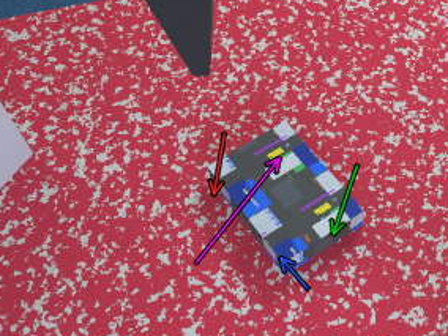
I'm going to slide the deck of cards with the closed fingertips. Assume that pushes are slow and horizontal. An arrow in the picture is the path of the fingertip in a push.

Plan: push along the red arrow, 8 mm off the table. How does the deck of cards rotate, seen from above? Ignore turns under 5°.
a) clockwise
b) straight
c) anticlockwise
c
